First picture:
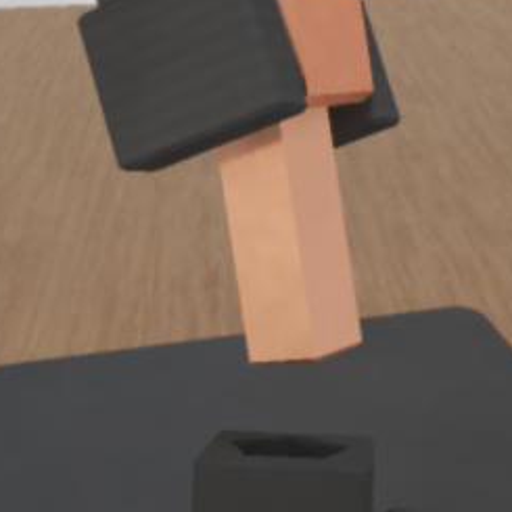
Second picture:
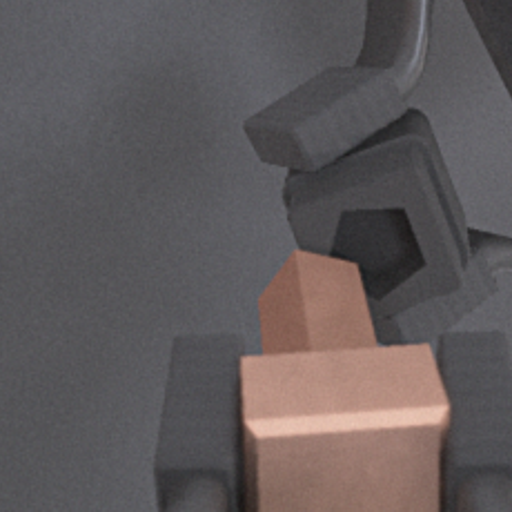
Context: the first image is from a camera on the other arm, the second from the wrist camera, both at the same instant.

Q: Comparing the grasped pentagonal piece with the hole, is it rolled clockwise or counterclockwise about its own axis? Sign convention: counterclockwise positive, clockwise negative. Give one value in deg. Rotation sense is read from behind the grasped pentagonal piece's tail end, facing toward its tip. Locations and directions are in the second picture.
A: -20
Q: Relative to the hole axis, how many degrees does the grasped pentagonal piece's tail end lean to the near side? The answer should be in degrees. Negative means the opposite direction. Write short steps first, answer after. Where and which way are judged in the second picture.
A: Tip at (312, 293)
30 mm back along its center line: (340, 455)
If it were straight, that would be at (290, 419)
The difference has a component of 33.1 px to the far side
At about 10.11 px/mm, that's 33.1 / 10.11 = 3.3 mm
Its tail end leans asin(3.3 / 30) = 6° that way, so its tip points to the near side
So: -6
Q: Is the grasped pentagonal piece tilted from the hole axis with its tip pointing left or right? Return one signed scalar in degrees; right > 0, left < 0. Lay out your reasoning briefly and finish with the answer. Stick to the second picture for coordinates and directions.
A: Tip at (312, 293)
30 mm back along its center line: (340, 455)
If it were straight, that would be at (290, 419)
The difference has a component of 53.5 px right
At about 10.76 px/mm, that's 53.5 / 10.76 = 5.0 mm
Its tail end leans asin(5.0 / 30) = 10° that way, so its tip points left
So: -10
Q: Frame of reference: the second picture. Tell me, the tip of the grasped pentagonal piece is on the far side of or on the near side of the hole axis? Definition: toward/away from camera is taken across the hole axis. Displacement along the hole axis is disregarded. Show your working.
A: The second picture: tip at (312, 293), hole at (375, 250)
The first picture: tip at (303, 353), hole at (289, 447)
Let g be the gap along the axis, d the offset away from the second picture's camera, and s the offset to the right in the second picture
s ≈ -6.8 mm
In the second picture it looks 5.3 mm out along the axis: 0.35 g + 0.94 d + 0.06 s = 5.3
In the first picture it looks 9.8 mm out along the axis: 0.98 g + 0.09 d - 0.15 s = 9.8
Solving: g = 8.7 mm, d = 2.8 mm
So: Far side
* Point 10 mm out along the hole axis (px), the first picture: (292, 346)
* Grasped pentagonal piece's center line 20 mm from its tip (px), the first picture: (275, 167)
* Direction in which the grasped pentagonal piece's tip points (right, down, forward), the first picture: [0.15, 0.99, 0.05]
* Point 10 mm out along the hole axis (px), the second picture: (373, 281)
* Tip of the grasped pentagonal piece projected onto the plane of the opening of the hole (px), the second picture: (317, 266)
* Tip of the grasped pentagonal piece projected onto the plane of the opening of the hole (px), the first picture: (300, 435)
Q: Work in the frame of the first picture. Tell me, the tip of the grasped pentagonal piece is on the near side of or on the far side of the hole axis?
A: Far side
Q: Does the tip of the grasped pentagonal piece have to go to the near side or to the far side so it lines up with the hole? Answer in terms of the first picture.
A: Near side
